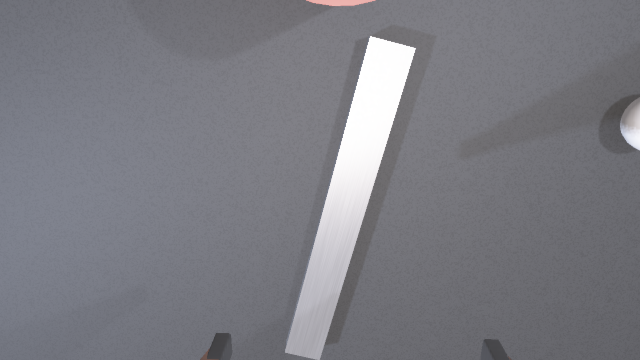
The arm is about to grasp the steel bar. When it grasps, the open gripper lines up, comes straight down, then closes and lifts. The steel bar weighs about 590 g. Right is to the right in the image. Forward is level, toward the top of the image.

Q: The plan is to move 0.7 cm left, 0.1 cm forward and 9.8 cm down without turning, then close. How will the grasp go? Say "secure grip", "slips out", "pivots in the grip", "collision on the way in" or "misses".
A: misses

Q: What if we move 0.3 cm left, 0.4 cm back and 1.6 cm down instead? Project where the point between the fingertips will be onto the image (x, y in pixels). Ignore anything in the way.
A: (347, 326)

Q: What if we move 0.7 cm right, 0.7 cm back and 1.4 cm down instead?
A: (368, 336)

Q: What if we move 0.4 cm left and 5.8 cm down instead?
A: (342, 266)
